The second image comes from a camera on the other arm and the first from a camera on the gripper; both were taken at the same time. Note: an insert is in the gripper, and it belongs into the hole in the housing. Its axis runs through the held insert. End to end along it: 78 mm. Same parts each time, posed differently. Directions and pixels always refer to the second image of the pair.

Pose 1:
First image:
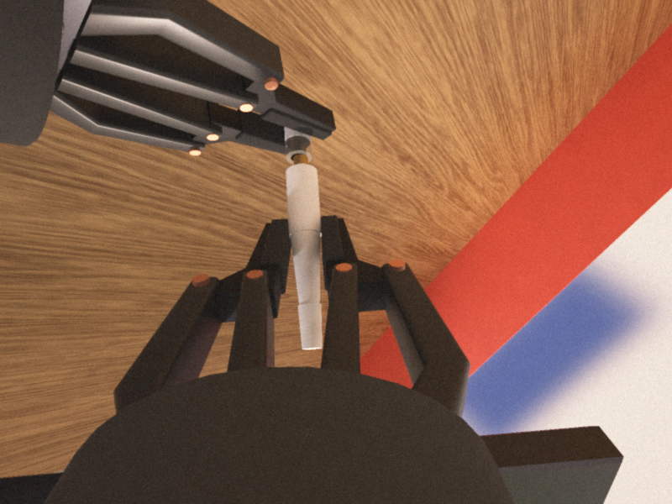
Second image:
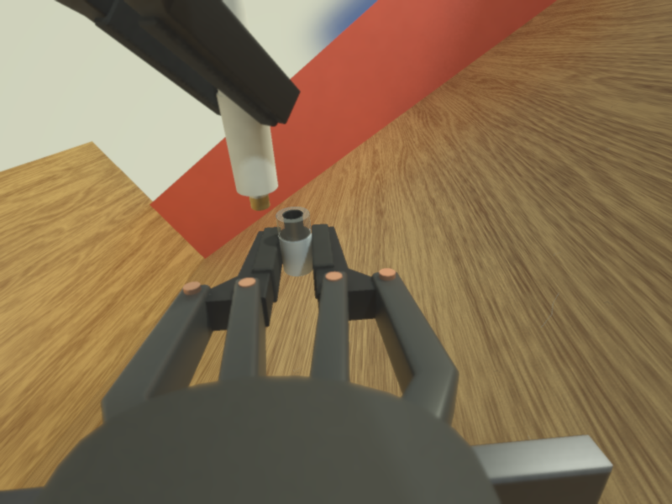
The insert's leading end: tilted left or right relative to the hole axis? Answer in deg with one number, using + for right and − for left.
0
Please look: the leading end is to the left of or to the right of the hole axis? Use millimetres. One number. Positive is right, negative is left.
-10
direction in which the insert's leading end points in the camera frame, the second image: [0.04, 0.83, 0.56]
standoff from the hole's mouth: 8 mm

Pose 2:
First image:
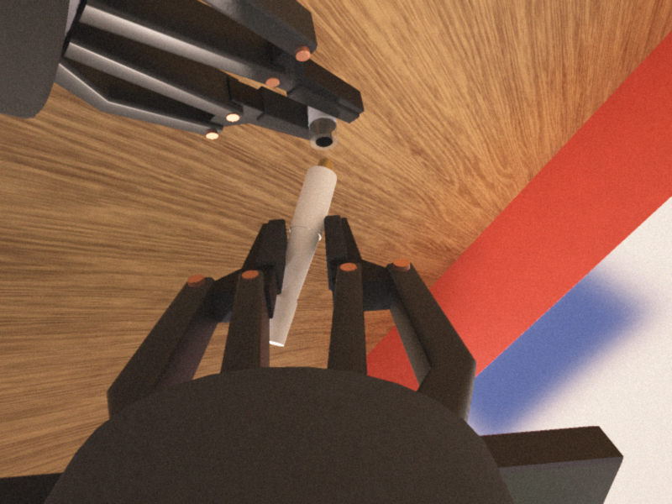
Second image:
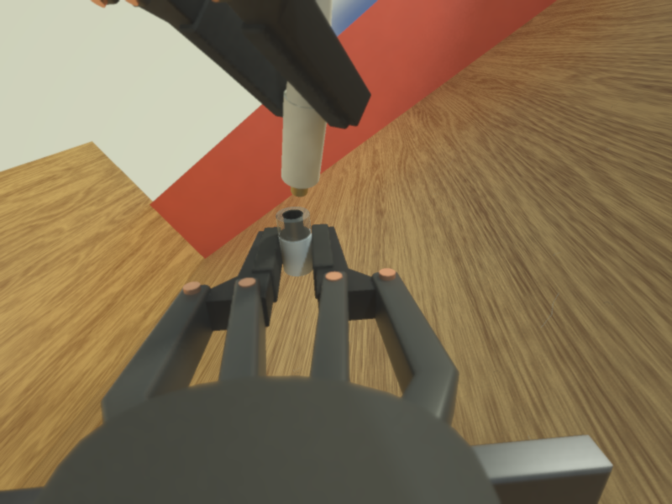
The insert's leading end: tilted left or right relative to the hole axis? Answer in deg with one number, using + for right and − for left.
-8
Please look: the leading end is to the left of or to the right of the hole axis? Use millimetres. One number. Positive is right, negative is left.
3
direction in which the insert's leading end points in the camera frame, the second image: [-0.14, 0.64, 0.75]
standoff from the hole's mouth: 7 mm

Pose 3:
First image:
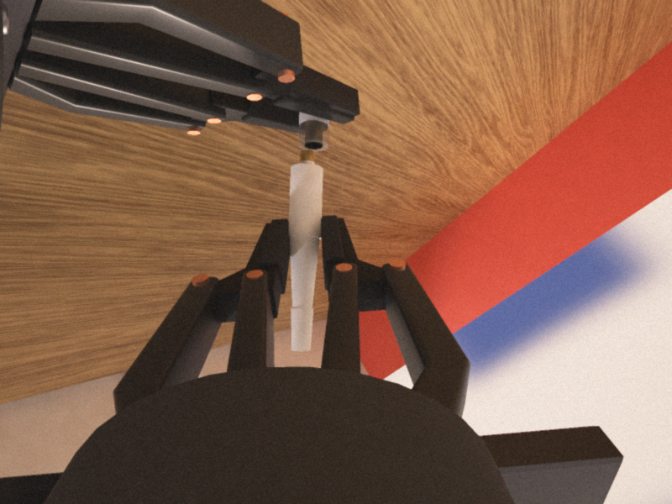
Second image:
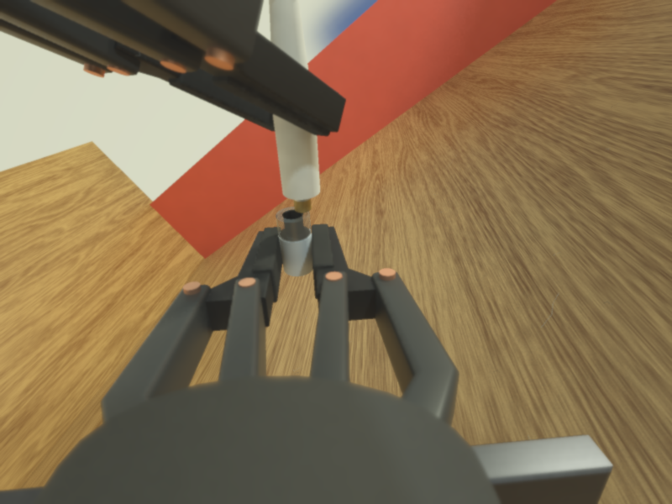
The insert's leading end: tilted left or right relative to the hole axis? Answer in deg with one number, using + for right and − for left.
0
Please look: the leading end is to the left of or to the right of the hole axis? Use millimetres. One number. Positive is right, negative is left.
4
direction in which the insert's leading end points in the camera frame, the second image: [0.03, 0.82, 0.57]
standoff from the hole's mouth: 2 mm

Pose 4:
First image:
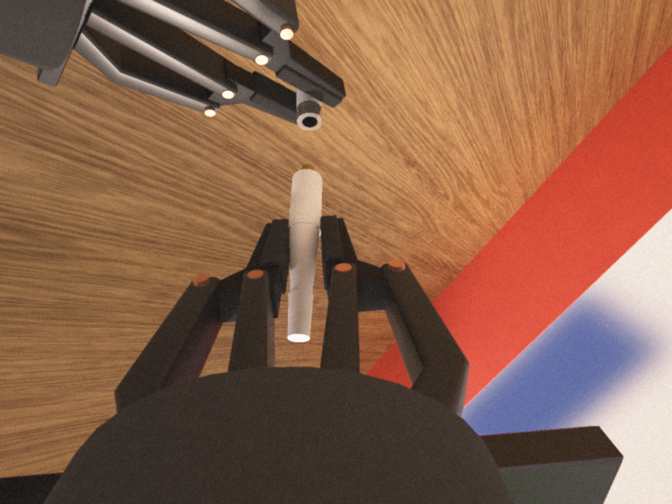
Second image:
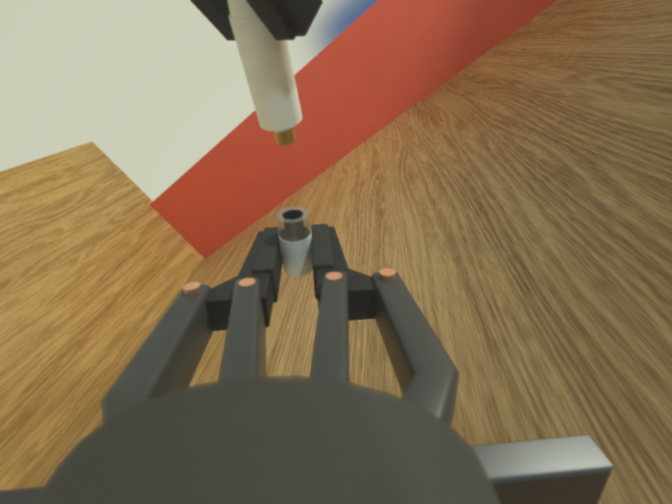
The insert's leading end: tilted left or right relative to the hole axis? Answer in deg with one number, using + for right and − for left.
7
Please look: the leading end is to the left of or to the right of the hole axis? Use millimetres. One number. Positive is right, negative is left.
1
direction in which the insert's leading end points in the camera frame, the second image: [0.12, 0.69, 0.71]
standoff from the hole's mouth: 27 mm
